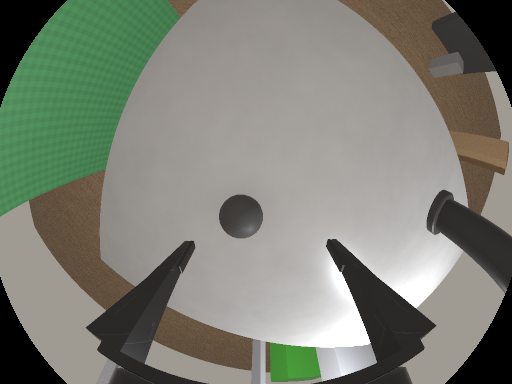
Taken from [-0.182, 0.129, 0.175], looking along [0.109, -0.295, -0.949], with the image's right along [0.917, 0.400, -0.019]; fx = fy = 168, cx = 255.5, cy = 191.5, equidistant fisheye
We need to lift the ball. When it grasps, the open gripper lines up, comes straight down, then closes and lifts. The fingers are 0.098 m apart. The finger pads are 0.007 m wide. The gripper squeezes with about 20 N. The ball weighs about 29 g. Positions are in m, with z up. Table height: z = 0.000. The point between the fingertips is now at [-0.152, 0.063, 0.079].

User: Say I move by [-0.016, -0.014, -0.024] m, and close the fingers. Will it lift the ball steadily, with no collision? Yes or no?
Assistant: No

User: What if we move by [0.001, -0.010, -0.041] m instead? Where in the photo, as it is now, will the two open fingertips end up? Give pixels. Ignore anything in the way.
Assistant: [207, 228] and [307, 227]

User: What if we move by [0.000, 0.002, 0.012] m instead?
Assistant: [190, 251] and [333, 250]

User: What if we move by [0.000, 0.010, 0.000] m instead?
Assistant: [197, 234] and [333, 232]

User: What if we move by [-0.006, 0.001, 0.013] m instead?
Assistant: [181, 249] and [326, 249]

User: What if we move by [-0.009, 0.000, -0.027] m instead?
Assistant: [195, 222] and [307, 221]

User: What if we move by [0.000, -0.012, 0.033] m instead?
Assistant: [176, 285] and [331, 286]

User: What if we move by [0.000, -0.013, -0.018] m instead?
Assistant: [198, 243] and [311, 242]
